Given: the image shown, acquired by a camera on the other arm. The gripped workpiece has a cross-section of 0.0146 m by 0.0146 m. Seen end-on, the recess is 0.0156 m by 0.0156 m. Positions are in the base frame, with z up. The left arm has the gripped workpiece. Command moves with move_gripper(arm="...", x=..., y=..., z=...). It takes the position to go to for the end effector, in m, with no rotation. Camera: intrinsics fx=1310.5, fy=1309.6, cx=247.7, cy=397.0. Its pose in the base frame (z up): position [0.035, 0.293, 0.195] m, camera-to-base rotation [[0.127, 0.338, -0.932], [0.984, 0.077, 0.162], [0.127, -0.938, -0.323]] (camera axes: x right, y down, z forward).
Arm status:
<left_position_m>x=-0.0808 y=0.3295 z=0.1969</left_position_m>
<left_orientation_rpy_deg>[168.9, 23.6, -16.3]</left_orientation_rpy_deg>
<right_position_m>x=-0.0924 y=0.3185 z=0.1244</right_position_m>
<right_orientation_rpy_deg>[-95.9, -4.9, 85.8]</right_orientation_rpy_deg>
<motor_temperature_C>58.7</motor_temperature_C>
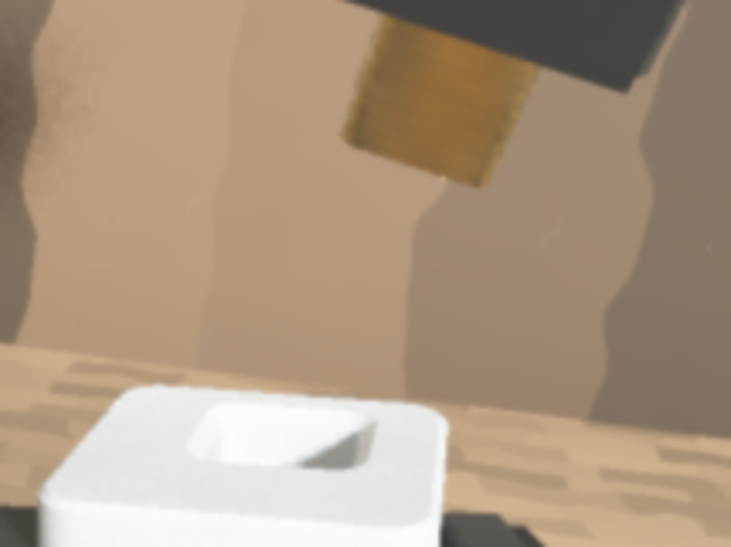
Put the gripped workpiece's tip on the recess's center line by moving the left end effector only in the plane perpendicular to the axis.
move_gripper(arm="left", x=-0.0861, y=0.3182, z=0.1956)
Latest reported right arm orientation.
[-95.9, -4.9, 85.8]
